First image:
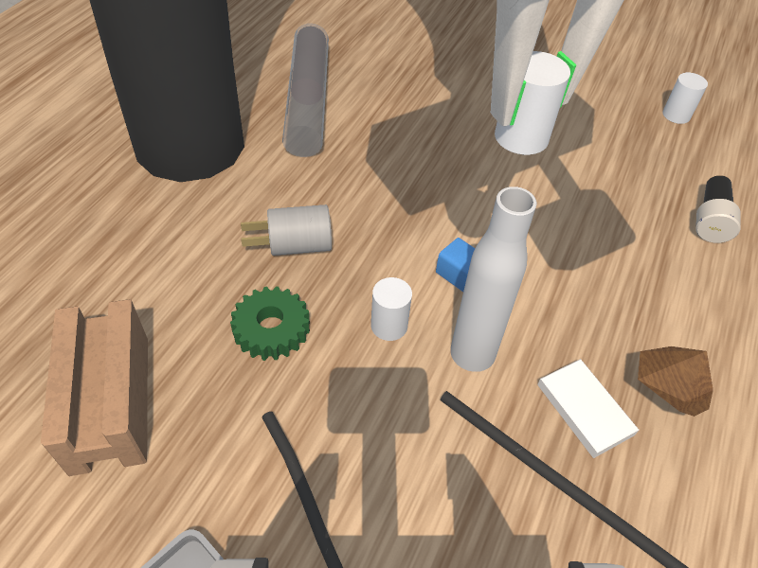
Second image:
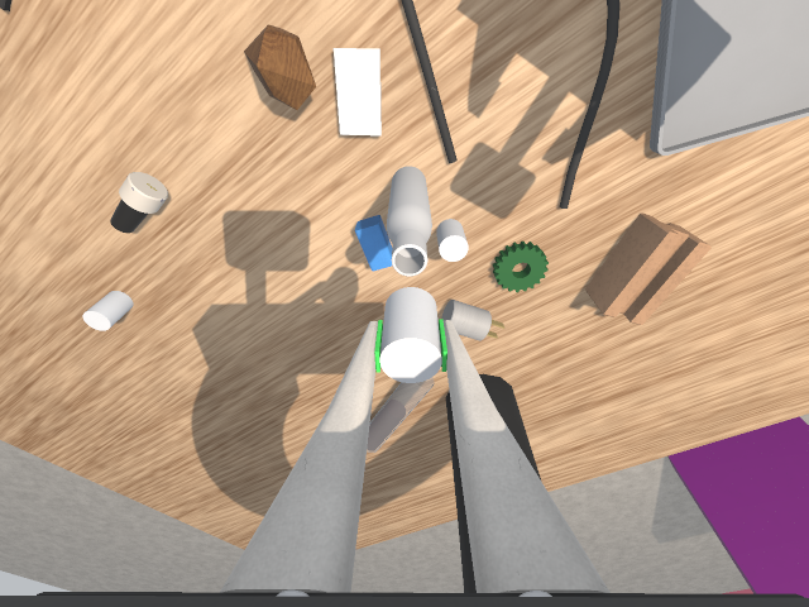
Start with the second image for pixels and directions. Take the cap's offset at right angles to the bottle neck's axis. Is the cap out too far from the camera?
Yes
